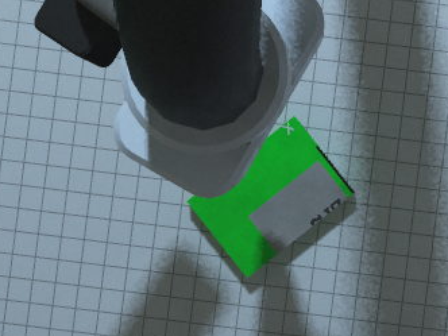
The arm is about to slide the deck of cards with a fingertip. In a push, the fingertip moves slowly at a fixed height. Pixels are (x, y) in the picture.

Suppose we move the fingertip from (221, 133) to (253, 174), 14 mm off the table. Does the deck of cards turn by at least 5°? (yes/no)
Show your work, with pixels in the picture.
In the picture, it goes mostly down.
The center of mass is at (271, 196).
The push's line passes through the center of mass.
Pushing down, through the center of mass, slides it with almost no turn.
Answer: no
